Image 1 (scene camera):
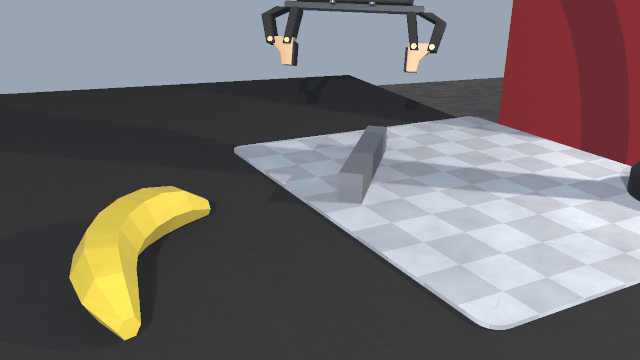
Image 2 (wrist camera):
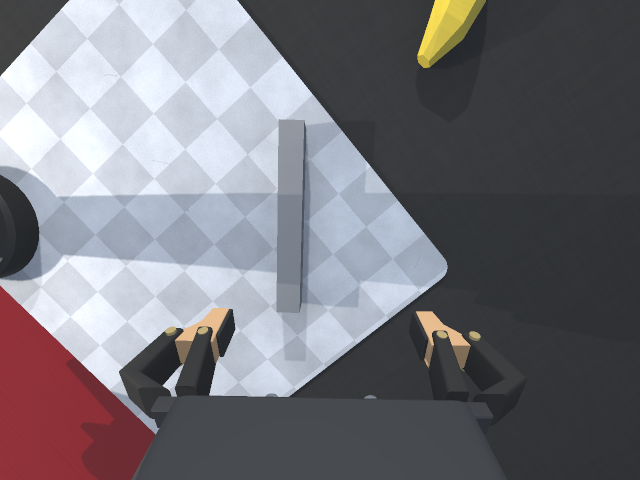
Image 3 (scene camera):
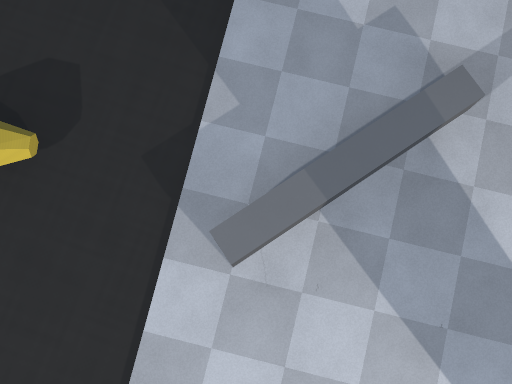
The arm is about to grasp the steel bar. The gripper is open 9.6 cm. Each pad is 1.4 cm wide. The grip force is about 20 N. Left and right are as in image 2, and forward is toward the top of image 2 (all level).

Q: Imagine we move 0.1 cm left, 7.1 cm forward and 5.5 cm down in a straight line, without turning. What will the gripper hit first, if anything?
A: Nothing
